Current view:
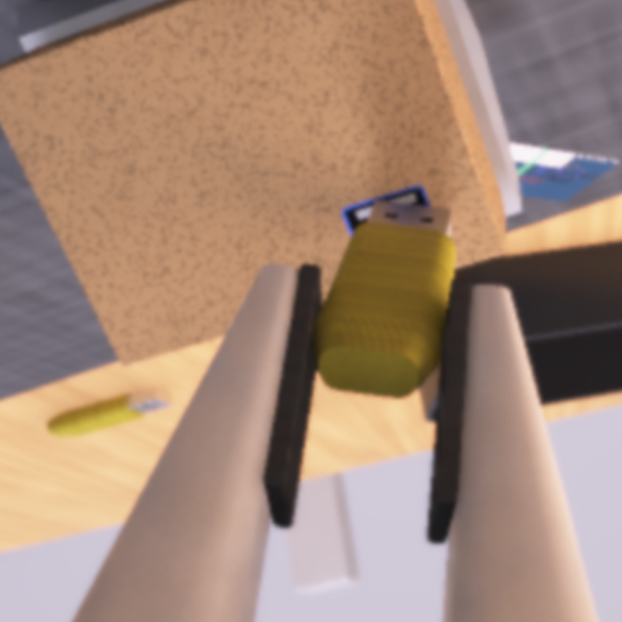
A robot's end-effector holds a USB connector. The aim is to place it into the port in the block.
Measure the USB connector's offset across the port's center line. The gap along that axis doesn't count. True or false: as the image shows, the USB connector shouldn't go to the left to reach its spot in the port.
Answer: False

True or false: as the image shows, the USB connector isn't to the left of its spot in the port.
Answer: True

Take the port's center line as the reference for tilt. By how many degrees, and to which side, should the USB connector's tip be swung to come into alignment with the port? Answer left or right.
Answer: 1.8 degrees, left

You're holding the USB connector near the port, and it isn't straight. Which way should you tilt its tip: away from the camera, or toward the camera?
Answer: away

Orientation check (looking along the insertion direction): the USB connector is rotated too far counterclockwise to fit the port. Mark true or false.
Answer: False

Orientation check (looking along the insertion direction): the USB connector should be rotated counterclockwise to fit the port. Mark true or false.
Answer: True

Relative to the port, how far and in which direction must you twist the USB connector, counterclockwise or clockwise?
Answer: Twist it 24.8° counterclockwise.
